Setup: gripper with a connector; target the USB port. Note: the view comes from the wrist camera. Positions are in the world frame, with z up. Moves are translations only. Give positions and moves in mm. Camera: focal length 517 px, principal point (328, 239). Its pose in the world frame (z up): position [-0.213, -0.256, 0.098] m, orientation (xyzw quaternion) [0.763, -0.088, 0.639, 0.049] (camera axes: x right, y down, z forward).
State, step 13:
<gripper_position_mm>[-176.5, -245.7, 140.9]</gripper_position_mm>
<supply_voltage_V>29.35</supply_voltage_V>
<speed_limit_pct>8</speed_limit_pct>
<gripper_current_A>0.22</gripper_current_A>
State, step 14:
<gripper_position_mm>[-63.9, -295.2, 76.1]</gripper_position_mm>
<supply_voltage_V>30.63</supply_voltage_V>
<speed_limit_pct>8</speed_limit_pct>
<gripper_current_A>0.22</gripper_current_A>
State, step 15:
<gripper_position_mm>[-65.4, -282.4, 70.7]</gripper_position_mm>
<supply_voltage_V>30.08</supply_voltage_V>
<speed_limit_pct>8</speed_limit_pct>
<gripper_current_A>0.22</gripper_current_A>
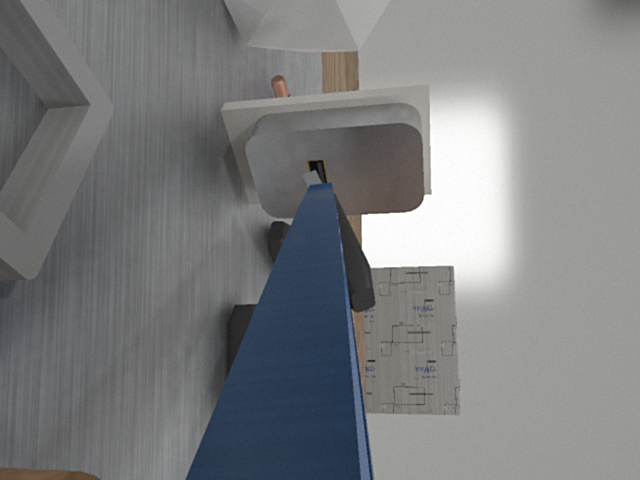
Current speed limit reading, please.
8%
